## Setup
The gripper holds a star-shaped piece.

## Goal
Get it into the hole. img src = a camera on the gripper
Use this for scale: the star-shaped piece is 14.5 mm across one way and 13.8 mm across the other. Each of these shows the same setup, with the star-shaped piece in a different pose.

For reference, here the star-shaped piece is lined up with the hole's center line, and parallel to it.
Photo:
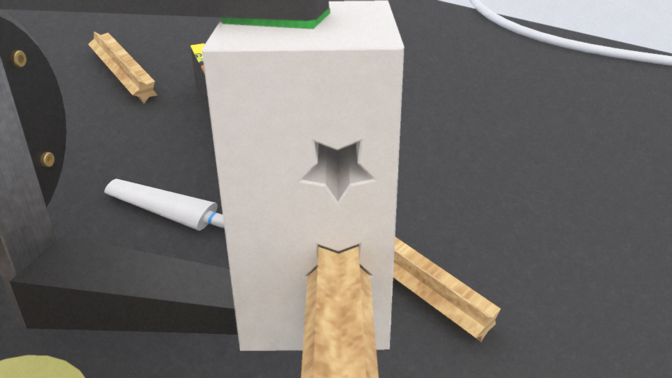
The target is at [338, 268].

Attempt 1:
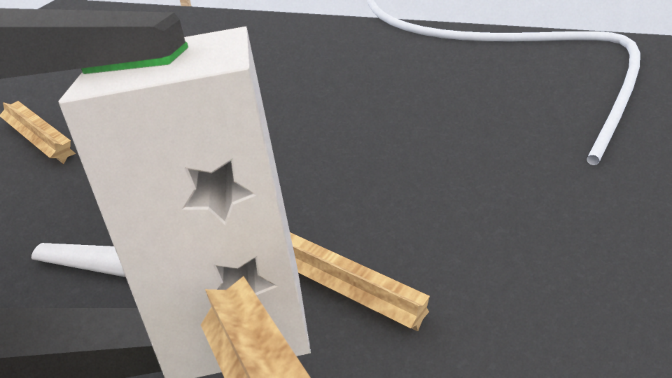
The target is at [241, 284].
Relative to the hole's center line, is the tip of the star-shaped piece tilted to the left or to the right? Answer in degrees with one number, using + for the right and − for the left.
-16
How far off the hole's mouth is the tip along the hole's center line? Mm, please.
7.1 mm

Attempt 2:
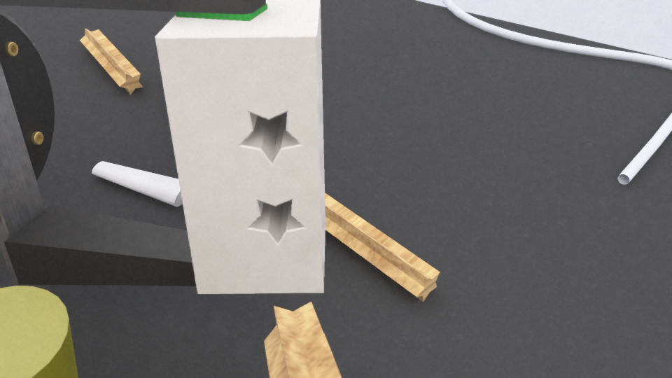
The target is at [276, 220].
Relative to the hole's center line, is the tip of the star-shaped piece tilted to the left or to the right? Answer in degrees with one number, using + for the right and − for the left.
-8
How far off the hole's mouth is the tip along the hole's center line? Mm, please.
31.5 mm

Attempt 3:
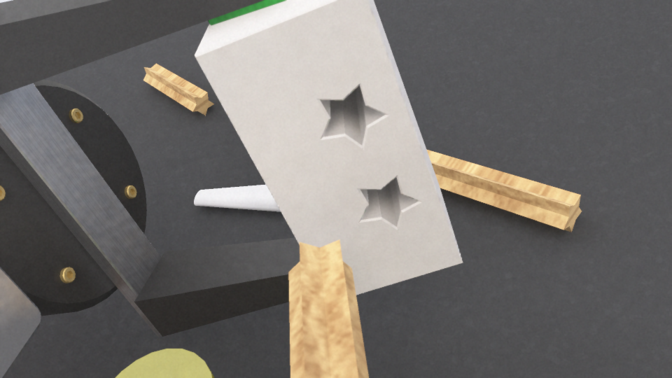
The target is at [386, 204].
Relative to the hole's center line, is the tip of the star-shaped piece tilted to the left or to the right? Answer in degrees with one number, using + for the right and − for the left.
-3
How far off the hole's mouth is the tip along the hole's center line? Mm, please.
16.1 mm

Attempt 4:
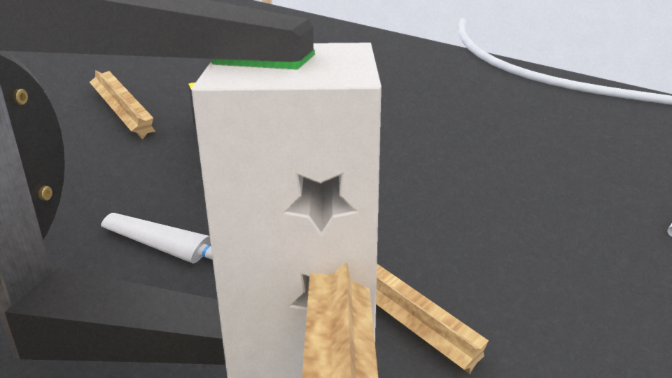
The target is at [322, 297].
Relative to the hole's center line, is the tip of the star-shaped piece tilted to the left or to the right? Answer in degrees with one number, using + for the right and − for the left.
0
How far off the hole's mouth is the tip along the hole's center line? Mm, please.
0.6 mm

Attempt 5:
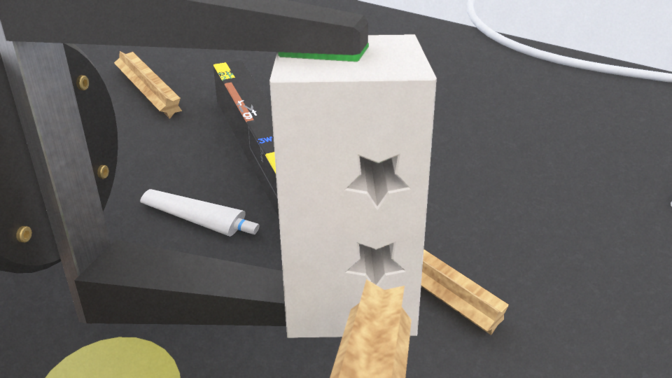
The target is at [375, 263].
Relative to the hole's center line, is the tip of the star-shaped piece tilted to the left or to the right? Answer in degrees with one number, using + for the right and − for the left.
9
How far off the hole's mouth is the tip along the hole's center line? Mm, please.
20.3 mm
